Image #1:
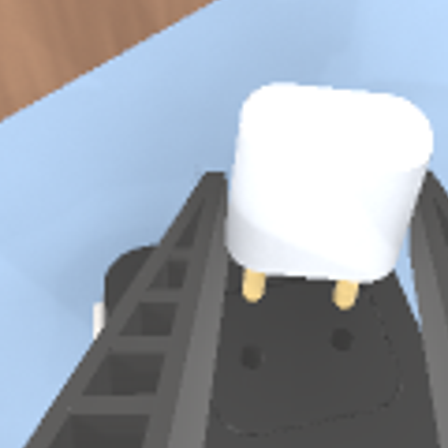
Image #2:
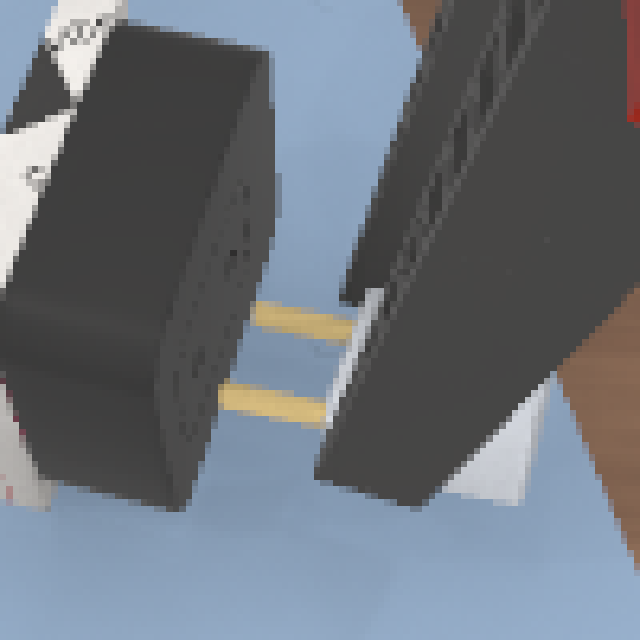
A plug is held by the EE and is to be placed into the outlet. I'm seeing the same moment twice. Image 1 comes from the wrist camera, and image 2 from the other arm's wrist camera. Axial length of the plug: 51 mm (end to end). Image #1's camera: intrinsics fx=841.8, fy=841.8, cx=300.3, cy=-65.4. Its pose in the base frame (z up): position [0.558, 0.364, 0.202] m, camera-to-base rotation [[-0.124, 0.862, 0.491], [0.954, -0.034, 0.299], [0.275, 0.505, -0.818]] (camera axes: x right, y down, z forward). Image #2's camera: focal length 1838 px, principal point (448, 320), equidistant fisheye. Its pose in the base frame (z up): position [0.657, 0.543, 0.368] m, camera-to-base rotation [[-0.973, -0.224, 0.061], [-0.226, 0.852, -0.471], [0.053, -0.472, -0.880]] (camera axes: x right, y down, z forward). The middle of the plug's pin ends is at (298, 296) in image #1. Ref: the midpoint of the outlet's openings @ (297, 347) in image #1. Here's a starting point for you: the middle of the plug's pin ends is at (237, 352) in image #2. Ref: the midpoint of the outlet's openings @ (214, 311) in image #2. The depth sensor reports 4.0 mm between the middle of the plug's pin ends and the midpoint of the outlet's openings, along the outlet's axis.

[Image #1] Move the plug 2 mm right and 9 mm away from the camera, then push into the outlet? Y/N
No. That move goes the wrong way. Swing the plug's back end 3.8° away from the camera, pivoting on its tip. Turn it 15.7° counterclockwise, as seen from its back end. Move the plug 2 mm right and 9 mm towards the camera. Then guide it straight in.

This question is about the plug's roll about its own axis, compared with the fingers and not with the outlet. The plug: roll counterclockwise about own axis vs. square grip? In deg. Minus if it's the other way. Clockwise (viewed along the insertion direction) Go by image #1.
0.2
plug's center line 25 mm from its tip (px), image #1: (316, 219)
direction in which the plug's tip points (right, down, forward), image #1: [-0.14, 0.82, 0.55]
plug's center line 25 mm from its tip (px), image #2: (383, 381)
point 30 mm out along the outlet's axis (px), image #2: (394, 353)
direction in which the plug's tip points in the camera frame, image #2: [-0.98, -0.19, 0.12]
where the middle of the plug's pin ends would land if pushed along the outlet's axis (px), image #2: (214, 347)
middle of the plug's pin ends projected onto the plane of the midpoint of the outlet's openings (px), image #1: (295, 308)

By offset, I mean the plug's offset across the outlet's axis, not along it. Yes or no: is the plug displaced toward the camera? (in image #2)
No

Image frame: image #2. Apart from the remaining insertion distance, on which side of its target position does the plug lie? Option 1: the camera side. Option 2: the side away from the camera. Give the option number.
2
